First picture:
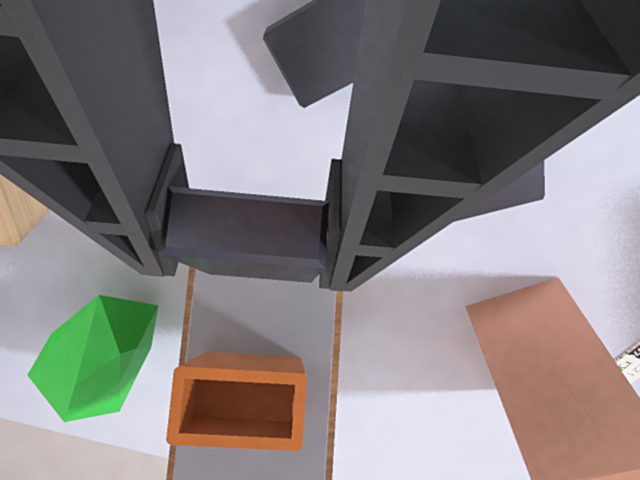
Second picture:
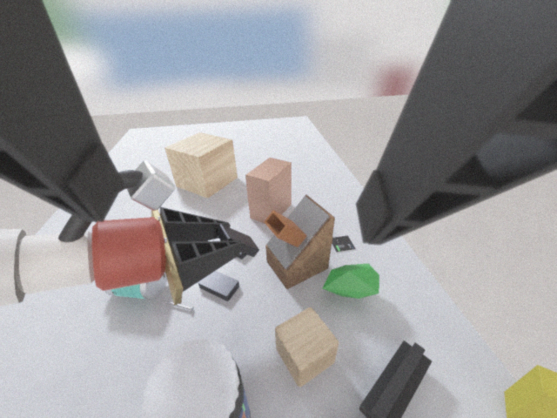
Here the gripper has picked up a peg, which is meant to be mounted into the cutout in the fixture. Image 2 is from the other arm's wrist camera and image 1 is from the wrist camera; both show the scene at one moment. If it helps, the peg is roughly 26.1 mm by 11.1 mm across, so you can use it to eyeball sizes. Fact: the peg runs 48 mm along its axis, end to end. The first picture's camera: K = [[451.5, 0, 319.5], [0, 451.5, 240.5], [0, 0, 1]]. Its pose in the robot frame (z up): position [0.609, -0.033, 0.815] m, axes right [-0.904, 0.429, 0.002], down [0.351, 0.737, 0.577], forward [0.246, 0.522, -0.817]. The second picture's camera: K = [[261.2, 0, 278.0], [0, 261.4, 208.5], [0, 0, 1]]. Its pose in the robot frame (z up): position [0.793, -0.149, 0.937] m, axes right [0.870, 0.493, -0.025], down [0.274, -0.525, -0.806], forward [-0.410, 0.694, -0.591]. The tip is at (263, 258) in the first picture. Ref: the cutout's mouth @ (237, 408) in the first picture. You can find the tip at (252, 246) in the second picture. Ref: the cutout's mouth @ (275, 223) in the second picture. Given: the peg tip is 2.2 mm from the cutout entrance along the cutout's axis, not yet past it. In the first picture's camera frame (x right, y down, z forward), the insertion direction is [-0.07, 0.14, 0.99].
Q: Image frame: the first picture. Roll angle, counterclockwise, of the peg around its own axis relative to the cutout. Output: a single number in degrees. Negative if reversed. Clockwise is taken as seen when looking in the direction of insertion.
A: -1
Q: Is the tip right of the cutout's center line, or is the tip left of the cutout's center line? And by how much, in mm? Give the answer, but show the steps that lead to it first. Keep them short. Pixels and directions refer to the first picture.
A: Tip at (263, 258), cutout at (237, 408)
Gap along the axis ≈ 2.2 mm
Pushed straight in, it lands at (263, 258)
Its miss has a component of 22.7 px right
Scale that way ≈ 3.86 px/mm
Offset = 22.7 / 3.86 = 5.9 mm
Final answer: 5.9 mm right
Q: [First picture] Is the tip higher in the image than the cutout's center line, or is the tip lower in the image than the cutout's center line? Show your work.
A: Tip at (263, 258), cutout at (237, 408)
Gap along the axis ≈ 2.2 mm
Pushed straight in, it lands at (263, 258)
Its miss has a component of 149.5 px up in the image
Scale that way ≈ 3.91 px/mm
Offset = 149.5 / 3.91 = 38.2 mm
Final answer: Higher
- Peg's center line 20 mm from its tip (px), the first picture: (257, 248)
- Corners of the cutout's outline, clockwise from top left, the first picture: (184, 378), (295, 384), (291, 438), (178, 433)
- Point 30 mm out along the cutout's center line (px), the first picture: (219, 444)
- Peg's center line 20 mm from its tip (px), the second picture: (240, 242)
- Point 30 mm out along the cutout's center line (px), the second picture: (257, 214)
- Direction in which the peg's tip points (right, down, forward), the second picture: [0.62, 0.37, 0.70]
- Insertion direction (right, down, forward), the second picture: [0.62, 0.37, 0.70]
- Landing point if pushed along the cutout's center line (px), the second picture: (254, 247)
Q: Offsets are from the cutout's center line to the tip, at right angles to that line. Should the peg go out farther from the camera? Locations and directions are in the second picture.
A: No
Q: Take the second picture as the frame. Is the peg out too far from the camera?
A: Yes
